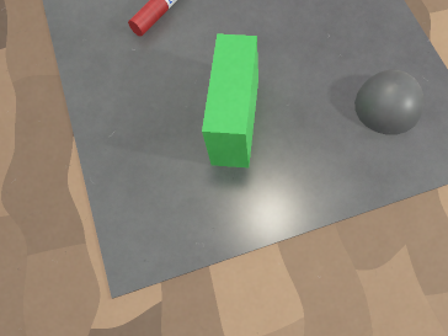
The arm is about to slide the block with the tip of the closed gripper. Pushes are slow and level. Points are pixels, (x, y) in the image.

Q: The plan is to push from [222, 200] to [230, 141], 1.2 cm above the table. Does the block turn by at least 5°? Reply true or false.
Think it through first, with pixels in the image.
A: In the image, it goes mostly up.
The center of mass is at [233, 102]. Projected to the push's height, it's at [234, 111].
The push's line passes through the center of mass.
Pushing up, through the center of mass, slides it with almost no turn.
Answer: false
